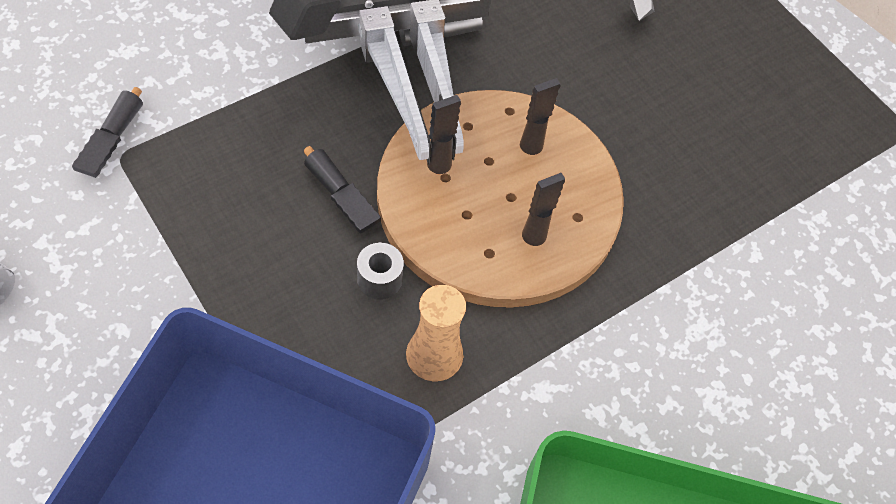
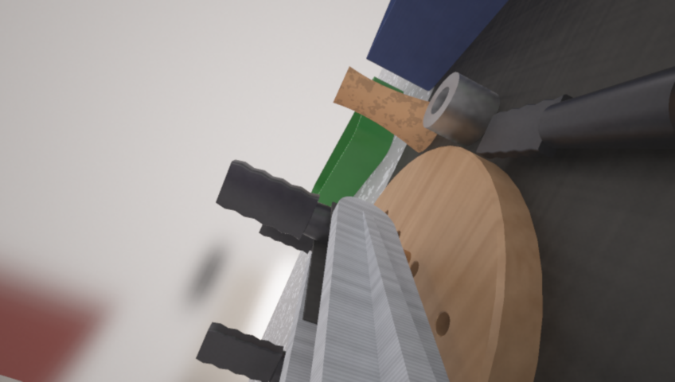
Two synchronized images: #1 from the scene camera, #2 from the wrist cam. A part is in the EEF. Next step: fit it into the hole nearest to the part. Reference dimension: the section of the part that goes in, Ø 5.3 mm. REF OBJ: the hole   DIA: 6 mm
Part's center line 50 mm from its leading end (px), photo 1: [444, 117]
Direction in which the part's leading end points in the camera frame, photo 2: [0.90, 0.41, 0.13]
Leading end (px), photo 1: [438, 170]
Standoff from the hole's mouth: 5.3 mm
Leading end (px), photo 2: [407, 259]

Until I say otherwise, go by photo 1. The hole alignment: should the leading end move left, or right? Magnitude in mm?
Right, 4.4 mm
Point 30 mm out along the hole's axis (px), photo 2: [335, 235]

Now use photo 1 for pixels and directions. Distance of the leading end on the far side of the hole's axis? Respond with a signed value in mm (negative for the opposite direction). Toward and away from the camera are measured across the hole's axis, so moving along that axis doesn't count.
0.5
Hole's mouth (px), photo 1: [445, 177]
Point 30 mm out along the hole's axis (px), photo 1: [449, 147]
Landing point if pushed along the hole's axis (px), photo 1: [437, 175]
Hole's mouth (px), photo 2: [413, 269]
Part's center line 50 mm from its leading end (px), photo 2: [266, 198]
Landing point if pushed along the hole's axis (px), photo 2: [420, 265]

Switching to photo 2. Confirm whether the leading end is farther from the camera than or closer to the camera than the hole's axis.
Closer

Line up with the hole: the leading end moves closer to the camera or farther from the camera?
Farther
